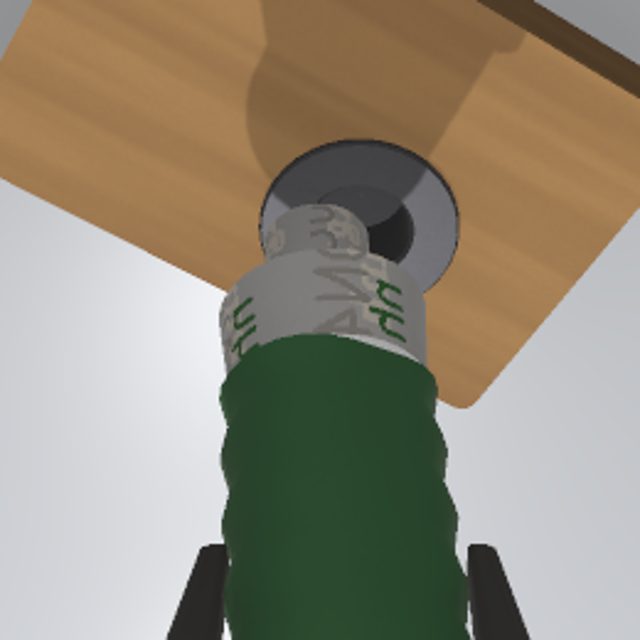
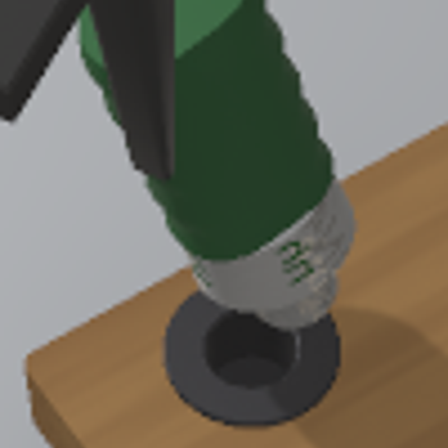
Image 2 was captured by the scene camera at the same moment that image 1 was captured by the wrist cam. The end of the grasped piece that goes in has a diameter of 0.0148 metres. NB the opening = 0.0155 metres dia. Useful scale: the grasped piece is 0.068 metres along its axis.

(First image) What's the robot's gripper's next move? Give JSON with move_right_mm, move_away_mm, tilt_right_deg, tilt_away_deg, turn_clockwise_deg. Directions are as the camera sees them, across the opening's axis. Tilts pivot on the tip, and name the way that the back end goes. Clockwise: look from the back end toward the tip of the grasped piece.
{"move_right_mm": 6.4, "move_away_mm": 5.3, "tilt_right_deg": -5, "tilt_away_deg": -17, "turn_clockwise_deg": 0}
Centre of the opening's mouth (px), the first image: x=359, y=232
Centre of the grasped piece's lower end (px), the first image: x=315, y=237
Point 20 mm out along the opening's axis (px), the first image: x=360, y=307
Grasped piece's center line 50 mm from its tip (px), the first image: x=343, y=559
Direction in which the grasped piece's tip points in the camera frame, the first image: [-0.08, -0.70, 0.71]
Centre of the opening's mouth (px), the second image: x=251, y=347
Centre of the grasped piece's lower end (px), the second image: x=296, y=293
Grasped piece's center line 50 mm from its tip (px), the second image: x=203, y=90
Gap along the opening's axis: 10 mm
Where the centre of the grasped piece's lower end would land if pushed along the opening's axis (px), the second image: x=295, y=330
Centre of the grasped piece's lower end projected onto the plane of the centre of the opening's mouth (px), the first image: x=317, y=201
